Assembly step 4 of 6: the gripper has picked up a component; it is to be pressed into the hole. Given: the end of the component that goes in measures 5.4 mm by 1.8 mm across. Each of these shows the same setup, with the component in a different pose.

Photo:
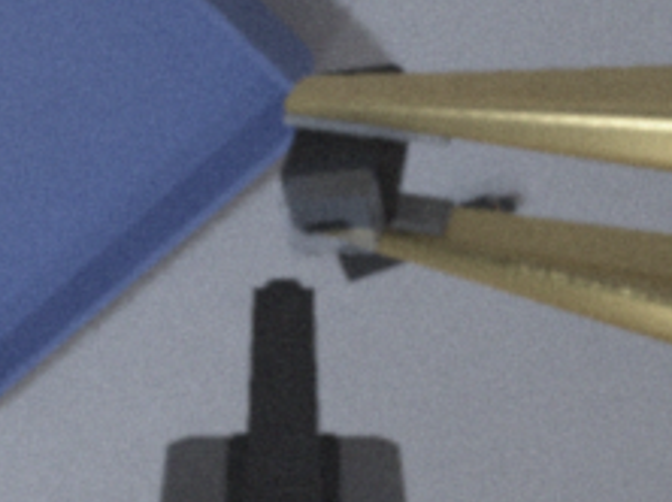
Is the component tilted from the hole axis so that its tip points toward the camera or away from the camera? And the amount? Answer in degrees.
away, 4°
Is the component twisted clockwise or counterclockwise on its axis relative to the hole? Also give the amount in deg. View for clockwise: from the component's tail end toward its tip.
clockwise, 13°
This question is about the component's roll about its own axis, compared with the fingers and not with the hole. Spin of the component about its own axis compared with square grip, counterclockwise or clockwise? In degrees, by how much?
0°
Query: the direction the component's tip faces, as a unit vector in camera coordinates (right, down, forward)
[-0.01, -0.51, 0.86]
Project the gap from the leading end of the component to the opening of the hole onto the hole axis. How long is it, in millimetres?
3.5 mm

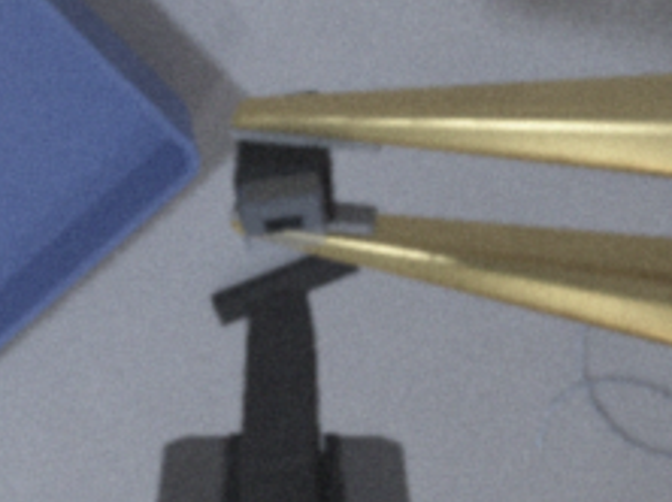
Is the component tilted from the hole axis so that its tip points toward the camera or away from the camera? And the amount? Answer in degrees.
0°
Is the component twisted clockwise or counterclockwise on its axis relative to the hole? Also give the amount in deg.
0°
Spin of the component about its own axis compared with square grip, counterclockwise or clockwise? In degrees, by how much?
counterclockwise, 9°
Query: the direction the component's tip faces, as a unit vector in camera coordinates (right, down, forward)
[-0.01, -0.46, 0.89]
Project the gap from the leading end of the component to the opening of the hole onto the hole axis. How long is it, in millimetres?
20.6 mm

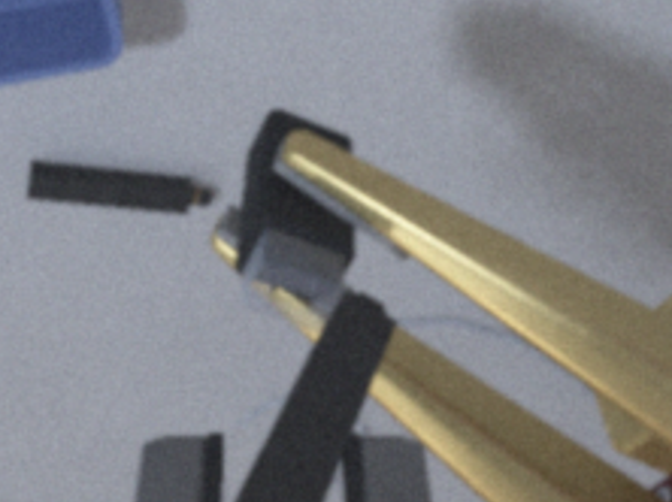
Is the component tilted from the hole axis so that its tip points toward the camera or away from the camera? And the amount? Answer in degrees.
away, 8°
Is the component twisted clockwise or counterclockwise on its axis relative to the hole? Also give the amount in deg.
counterclockwise, 1°
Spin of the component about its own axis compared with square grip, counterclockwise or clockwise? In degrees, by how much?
clockwise, 24°
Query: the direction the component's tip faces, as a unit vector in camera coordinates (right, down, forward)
[0.28, -0.43, 0.86]
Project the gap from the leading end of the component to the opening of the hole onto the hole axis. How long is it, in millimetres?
0.7 mm

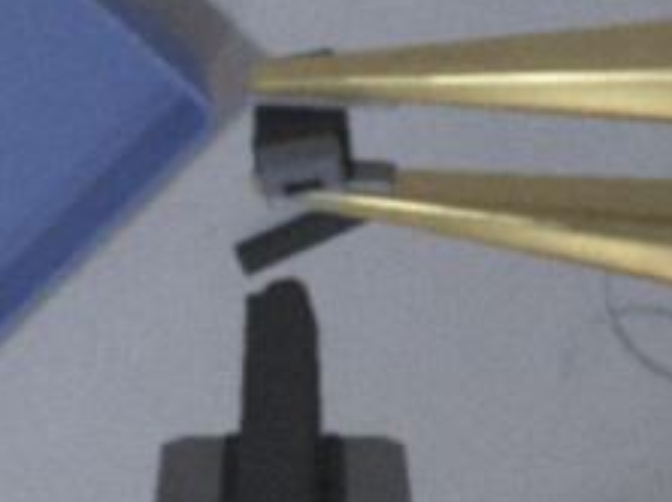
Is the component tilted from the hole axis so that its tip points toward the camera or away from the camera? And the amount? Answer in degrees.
0°
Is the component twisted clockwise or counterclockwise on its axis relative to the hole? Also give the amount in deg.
counterclockwise, 2°
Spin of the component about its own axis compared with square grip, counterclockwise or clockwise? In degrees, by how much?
counterclockwise, 14°
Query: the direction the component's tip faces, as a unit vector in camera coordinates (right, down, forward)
[-0.01, -0.51, 0.86]
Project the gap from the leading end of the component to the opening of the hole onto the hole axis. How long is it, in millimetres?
25.5 mm

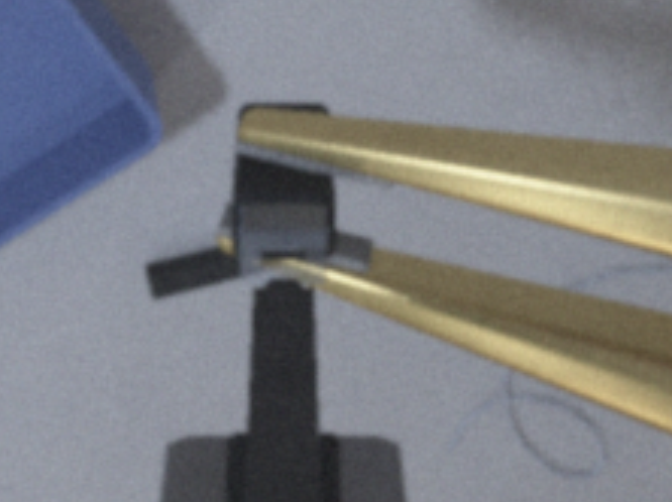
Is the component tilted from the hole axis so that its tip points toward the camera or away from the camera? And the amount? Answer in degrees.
0°
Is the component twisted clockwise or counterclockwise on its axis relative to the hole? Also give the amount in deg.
0°
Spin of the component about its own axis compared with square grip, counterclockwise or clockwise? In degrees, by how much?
0°
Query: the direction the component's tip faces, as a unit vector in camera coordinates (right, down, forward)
[-0.01, -0.51, 0.86]
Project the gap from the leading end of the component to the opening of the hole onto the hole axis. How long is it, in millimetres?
5.8 mm

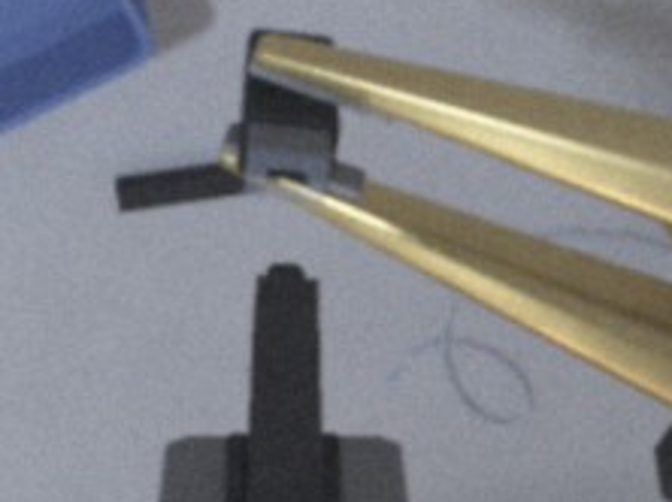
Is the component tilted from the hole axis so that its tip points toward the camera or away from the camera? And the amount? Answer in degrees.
toward, 2°
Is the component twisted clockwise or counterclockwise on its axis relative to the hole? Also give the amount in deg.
counterclockwise, 2°
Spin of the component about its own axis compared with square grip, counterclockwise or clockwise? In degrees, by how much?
clockwise, 5°
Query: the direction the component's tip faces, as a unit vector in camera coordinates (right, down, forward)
[0.00, -0.58, 0.82]
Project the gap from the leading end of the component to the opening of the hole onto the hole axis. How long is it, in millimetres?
21.0 mm
